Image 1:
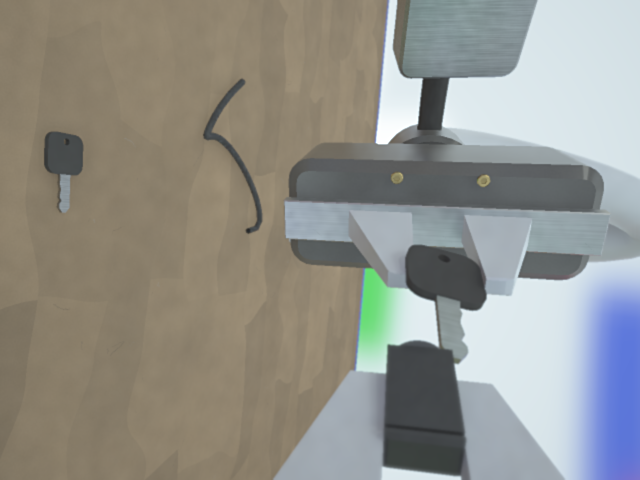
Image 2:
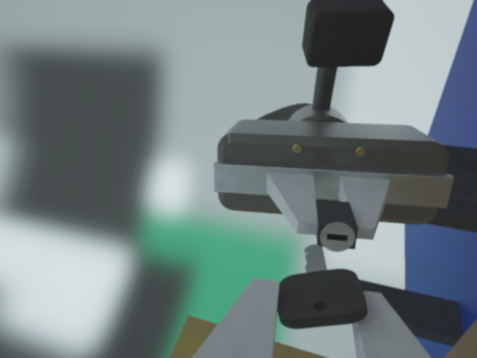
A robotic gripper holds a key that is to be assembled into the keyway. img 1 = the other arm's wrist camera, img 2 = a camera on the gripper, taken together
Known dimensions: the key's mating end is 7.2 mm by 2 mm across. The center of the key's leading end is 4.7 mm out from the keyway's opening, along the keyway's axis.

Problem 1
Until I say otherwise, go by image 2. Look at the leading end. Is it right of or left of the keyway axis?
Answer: Left

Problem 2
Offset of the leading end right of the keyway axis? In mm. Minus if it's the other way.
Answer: -9.6
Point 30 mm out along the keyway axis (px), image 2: (347, 285)

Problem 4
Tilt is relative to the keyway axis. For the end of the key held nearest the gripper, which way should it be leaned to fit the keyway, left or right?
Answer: left

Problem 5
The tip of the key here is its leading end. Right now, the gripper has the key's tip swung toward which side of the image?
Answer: Left

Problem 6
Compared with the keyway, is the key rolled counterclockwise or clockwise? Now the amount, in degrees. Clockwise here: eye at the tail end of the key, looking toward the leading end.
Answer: Counterclockwise, 15°
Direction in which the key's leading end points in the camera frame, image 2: [0.16, -0.22, 0.96]

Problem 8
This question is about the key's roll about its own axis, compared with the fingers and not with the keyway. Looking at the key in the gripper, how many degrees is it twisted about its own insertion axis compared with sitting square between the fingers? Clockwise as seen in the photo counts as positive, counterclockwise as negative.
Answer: -15°
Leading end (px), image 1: (455, 360)
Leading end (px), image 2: (312, 246)
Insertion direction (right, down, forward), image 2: [0.17, -0.34, 0.93]

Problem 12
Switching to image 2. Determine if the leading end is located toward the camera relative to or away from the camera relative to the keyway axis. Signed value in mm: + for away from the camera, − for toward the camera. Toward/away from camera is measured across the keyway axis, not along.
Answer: 0.5
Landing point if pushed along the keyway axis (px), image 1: (457, 374)
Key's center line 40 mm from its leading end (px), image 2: (321, 308)
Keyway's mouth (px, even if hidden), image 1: (418, 362)
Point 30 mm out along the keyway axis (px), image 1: (414, 293)

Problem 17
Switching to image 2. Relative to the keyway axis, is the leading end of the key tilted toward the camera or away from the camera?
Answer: Away

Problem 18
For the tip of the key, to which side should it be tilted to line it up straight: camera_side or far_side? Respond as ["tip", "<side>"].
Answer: ["tip", "camera_side"]
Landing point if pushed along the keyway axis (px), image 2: (312, 240)
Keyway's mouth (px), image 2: (337, 237)
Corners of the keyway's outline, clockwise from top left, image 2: (327, 233), (348, 235), (347, 241), (326, 239)

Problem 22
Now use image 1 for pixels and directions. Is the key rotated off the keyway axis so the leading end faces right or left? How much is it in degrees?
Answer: Left, 1°
